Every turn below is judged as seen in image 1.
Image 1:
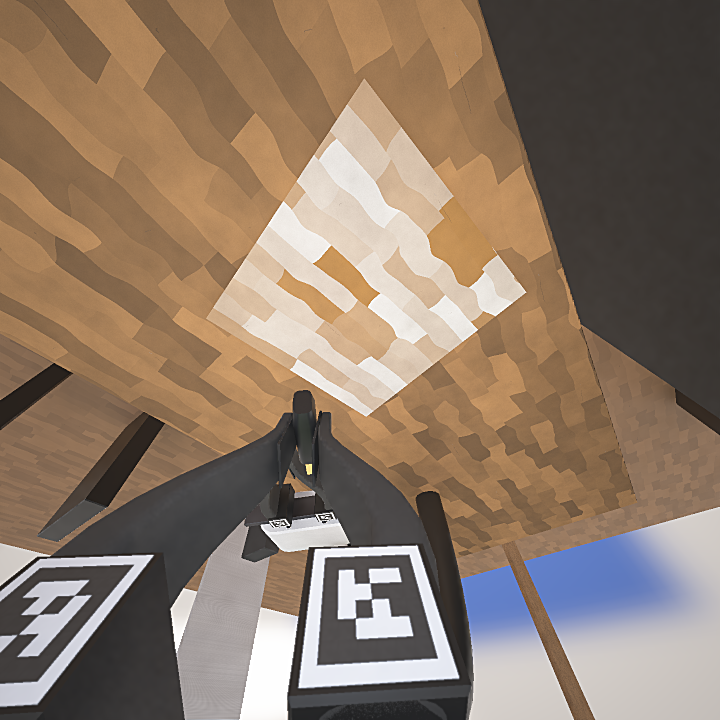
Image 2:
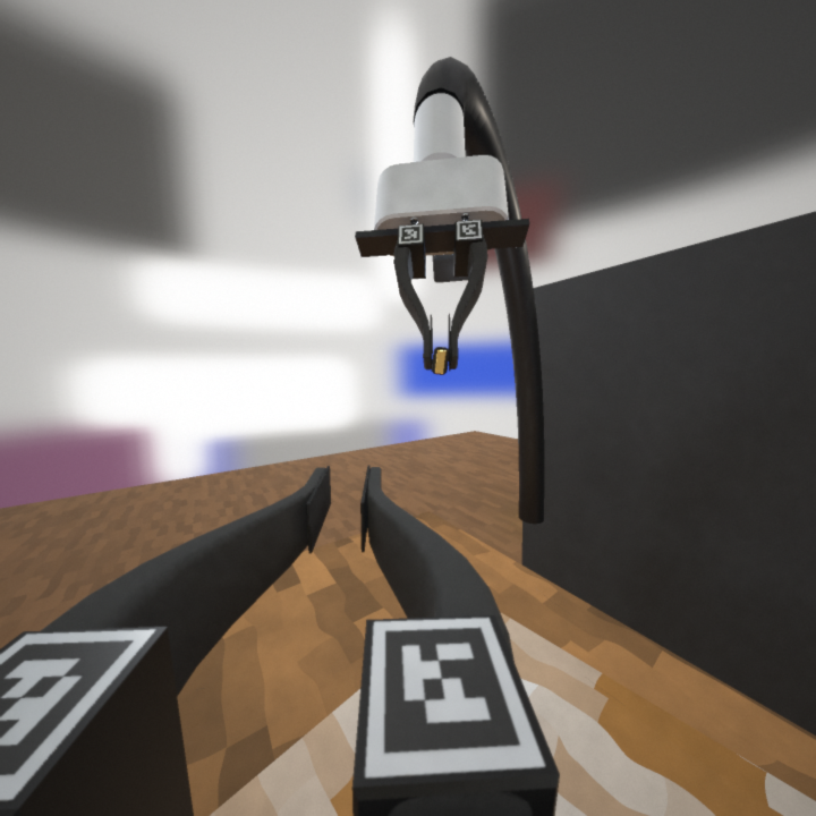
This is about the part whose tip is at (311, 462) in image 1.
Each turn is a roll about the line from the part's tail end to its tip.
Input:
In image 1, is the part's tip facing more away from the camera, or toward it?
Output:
Away
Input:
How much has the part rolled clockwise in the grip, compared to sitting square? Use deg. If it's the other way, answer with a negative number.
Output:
-8
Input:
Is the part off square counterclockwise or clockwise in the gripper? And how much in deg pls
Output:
Counterclockwise, 8°
